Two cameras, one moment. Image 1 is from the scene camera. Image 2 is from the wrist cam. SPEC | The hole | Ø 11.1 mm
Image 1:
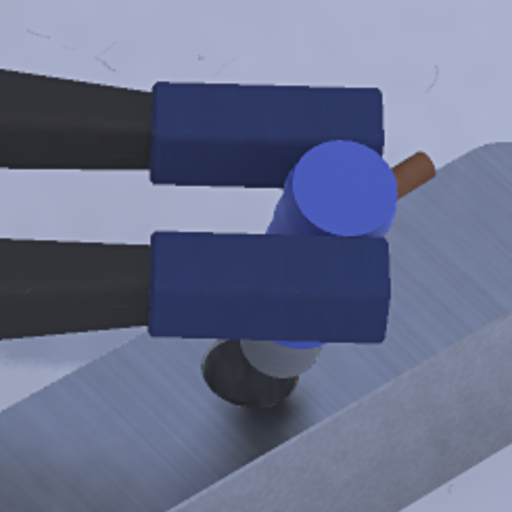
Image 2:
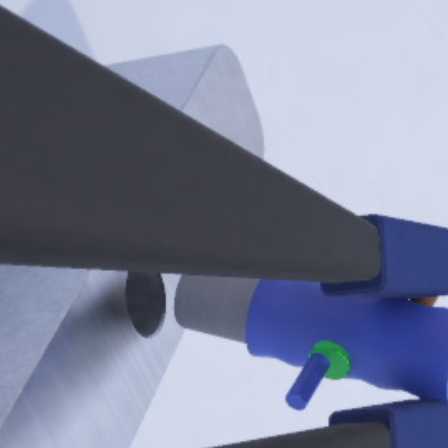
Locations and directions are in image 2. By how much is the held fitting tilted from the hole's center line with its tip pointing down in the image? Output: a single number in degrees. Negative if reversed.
-16.9
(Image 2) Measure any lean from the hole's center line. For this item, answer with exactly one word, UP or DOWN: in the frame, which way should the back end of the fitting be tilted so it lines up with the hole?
UP
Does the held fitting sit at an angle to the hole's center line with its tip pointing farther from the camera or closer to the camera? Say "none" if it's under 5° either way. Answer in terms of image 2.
none
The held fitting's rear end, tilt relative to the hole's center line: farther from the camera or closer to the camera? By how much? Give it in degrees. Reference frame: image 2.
farther, 1.3°
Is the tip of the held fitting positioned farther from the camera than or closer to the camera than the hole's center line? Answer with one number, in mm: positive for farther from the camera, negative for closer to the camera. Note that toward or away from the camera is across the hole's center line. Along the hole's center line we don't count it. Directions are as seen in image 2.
3
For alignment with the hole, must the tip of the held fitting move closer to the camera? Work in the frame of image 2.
yes
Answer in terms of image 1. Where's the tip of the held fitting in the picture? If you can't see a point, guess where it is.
[279, 342]
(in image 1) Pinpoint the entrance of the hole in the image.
[249, 370]
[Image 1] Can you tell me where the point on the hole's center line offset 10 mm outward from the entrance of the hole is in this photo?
[261, 314]
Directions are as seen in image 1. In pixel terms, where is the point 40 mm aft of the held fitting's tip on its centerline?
[344, 188]
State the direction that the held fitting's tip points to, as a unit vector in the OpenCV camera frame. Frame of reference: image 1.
[-0.11, 0.35, 0.93]
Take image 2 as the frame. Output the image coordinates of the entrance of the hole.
[146, 297]
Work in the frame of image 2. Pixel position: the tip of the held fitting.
[189, 294]
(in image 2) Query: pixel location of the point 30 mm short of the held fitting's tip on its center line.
[387, 342]
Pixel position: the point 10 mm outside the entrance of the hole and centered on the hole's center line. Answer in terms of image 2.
[209, 291]
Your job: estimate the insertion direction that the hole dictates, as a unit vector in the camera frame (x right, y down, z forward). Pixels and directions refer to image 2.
[-0.91, 0.04, 0.41]
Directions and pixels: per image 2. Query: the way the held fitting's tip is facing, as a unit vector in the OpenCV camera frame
[-0.91, -0.25, 0.35]
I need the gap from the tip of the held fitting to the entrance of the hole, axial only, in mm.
5 mm
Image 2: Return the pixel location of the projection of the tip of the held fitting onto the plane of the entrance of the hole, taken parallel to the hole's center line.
[156, 297]
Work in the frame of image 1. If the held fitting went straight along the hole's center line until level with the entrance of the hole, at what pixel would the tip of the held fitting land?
[273, 371]
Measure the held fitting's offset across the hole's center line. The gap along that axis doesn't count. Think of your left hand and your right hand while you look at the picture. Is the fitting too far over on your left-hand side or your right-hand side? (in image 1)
It's too far over on the right-hand side.
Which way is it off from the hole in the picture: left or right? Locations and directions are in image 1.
Right
